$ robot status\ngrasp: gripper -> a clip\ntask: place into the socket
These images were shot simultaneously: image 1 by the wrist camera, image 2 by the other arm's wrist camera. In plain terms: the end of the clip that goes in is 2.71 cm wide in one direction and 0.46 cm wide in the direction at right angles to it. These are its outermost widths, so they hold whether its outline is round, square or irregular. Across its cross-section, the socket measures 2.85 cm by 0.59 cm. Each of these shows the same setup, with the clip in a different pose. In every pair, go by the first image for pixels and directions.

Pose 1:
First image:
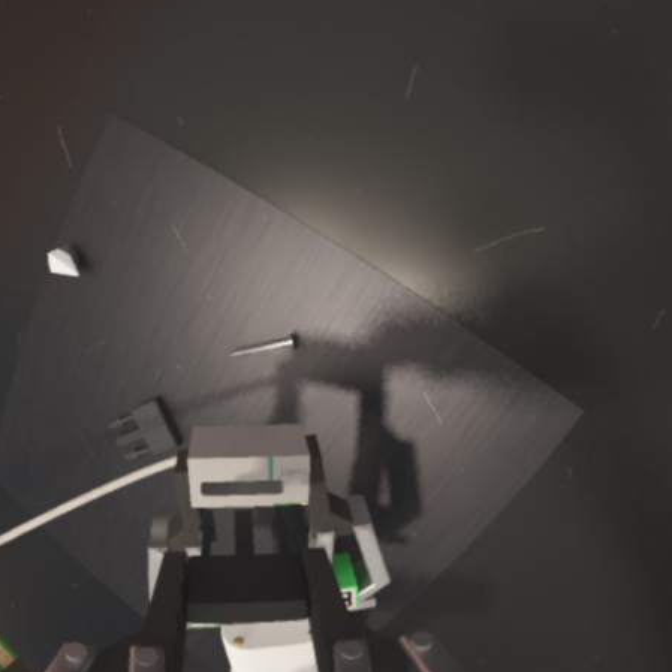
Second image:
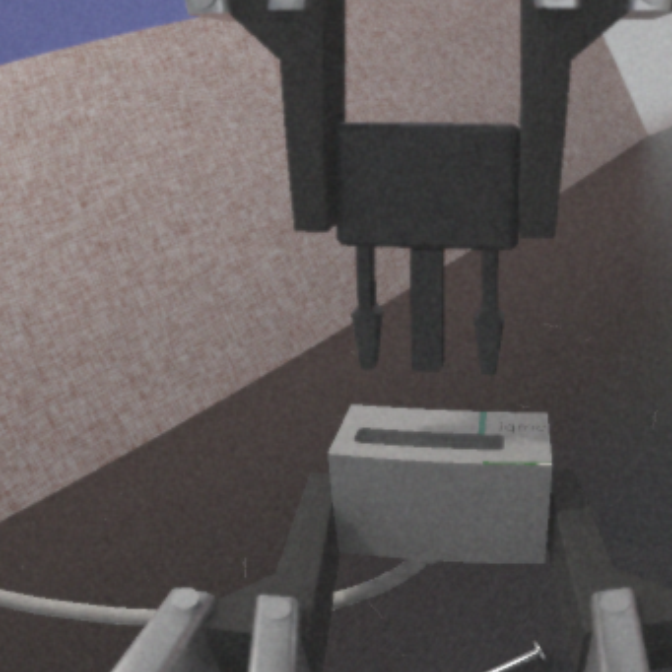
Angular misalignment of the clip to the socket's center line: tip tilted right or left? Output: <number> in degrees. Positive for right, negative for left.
0

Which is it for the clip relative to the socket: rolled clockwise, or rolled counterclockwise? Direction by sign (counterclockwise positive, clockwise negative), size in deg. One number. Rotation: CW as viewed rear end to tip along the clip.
0

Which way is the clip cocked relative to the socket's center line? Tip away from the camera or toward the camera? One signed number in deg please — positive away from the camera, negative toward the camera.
0

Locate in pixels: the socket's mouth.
(242, 488)

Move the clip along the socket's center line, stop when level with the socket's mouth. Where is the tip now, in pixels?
(242, 488)

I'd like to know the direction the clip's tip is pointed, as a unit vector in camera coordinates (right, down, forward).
[-0.07, -0.22, 0.97]

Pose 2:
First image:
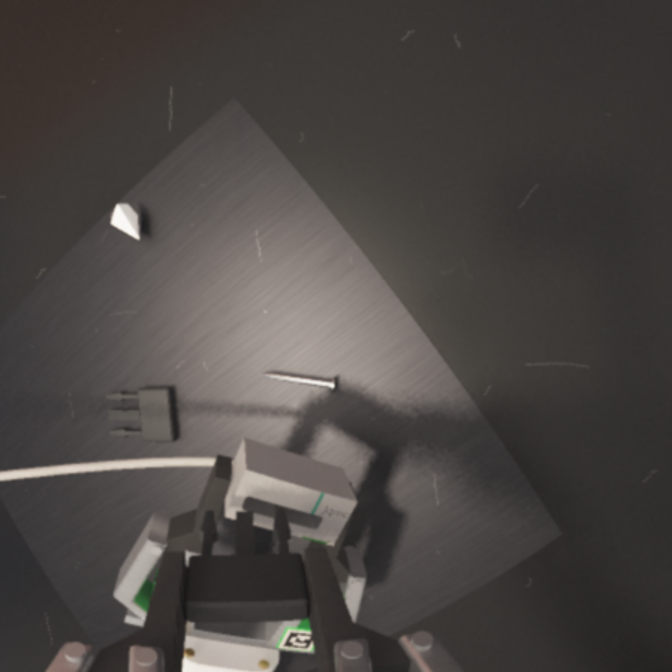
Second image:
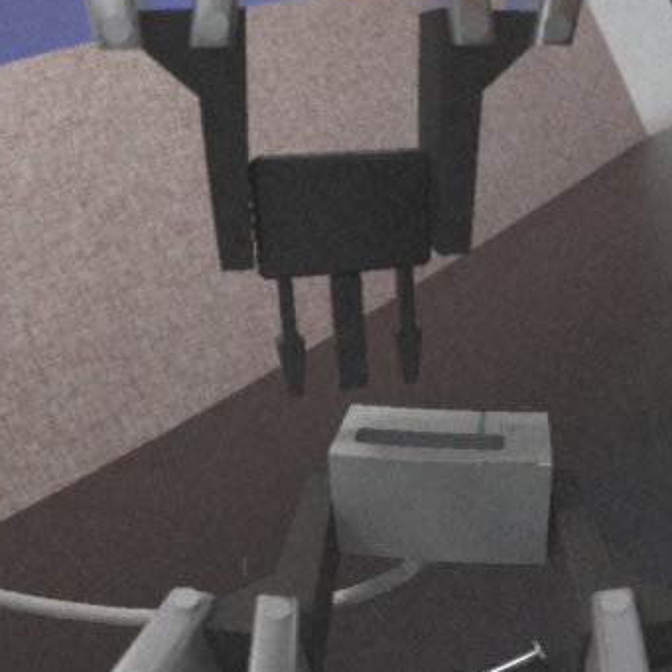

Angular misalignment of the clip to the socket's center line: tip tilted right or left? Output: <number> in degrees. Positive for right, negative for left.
+1

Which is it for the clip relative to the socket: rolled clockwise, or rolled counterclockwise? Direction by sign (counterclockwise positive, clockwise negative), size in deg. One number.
+22

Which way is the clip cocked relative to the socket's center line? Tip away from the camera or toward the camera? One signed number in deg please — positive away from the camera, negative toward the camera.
0

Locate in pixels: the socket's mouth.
(282, 513)

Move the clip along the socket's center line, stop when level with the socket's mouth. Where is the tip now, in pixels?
(243, 498)

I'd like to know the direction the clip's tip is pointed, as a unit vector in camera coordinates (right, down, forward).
[-0.05, -0.20, 0.98]

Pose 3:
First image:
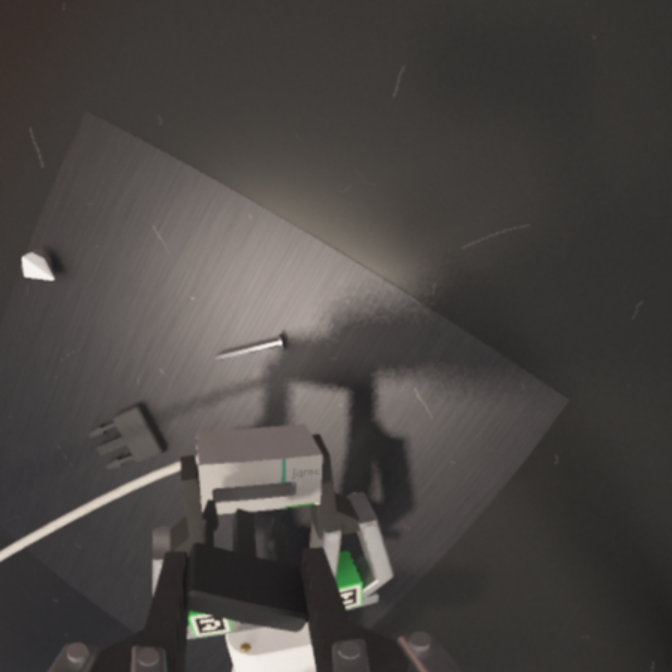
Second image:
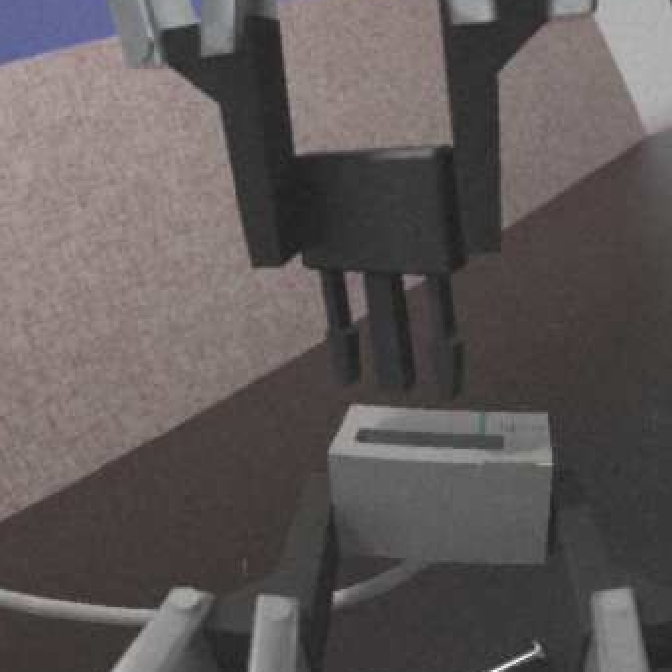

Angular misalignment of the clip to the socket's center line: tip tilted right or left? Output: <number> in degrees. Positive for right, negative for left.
+6

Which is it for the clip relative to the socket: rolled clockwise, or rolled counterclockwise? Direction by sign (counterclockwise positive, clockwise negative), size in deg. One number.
-20

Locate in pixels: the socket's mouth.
(254, 492)

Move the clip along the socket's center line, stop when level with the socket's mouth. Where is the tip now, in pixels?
(238, 495)

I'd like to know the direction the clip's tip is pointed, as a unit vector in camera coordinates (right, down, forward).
[-0.07, -0.22, 0.97]

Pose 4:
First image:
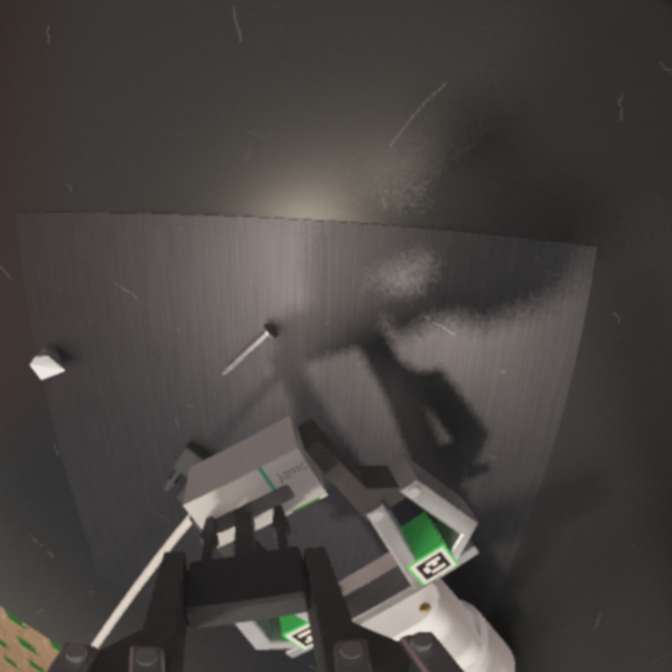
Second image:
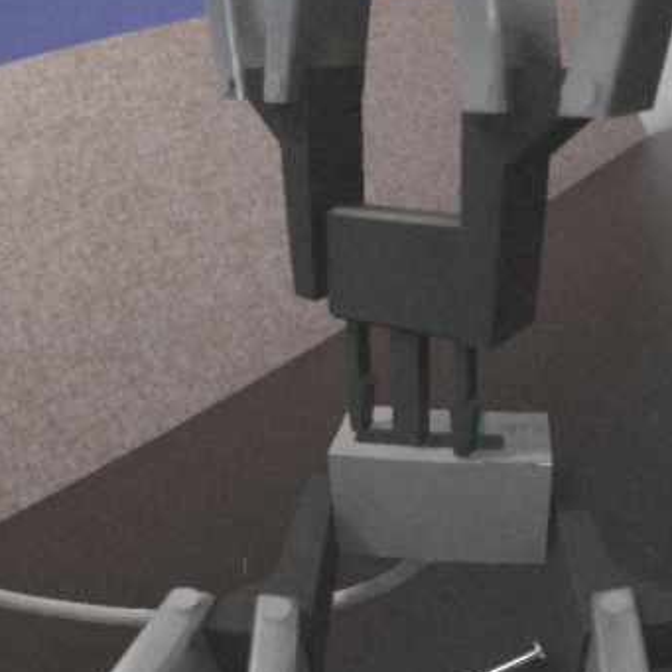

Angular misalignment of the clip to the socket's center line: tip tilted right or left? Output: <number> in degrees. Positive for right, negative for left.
0

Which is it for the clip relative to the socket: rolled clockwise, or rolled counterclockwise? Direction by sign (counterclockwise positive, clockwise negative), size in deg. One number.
-19

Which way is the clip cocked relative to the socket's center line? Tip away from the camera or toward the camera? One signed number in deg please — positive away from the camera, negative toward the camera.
+1

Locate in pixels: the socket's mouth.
(251, 509)

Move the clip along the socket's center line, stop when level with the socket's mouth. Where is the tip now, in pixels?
(244, 516)

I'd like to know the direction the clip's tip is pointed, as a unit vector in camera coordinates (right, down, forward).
[-0.05, -0.18, 0.98]

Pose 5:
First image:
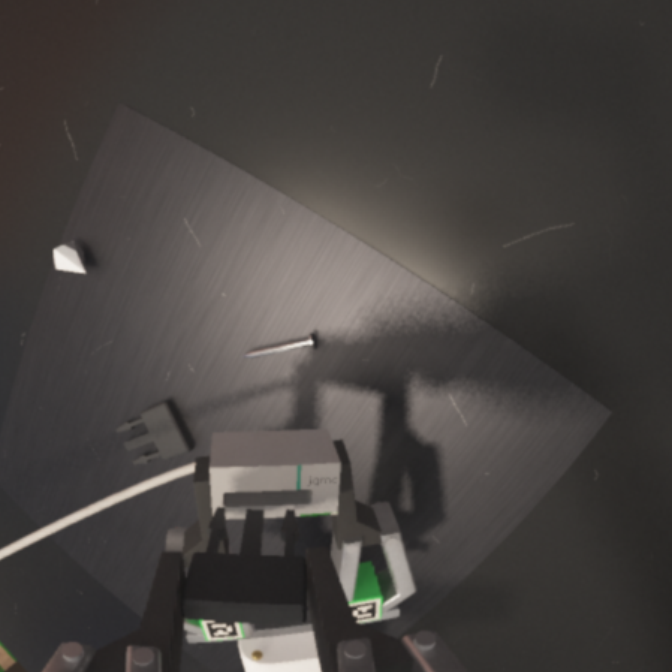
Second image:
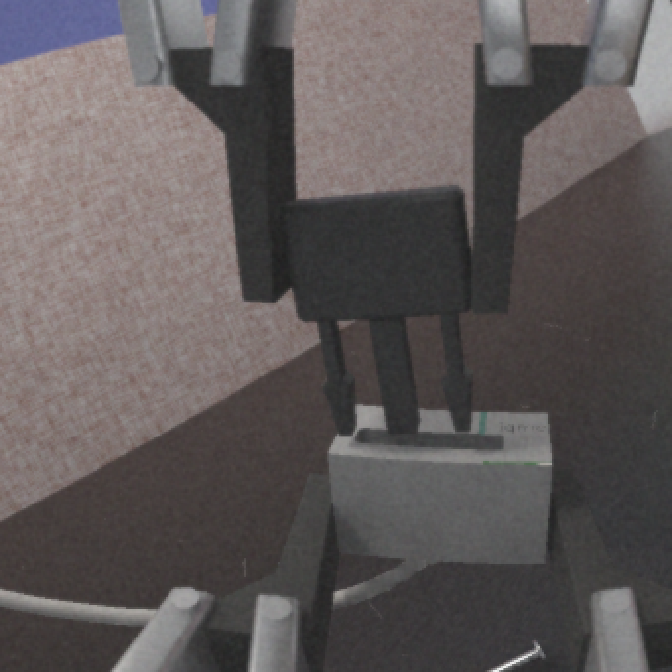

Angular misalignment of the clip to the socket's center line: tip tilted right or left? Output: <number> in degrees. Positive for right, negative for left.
+7

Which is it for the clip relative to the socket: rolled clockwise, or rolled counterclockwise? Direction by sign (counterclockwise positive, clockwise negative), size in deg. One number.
0

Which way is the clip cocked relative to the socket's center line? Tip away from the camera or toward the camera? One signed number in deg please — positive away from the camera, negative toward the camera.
0

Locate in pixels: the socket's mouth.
(267, 498)

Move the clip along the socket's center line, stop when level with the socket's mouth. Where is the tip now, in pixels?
(255, 507)

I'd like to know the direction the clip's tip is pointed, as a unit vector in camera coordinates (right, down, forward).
[0.05, -0.23, 0.97]
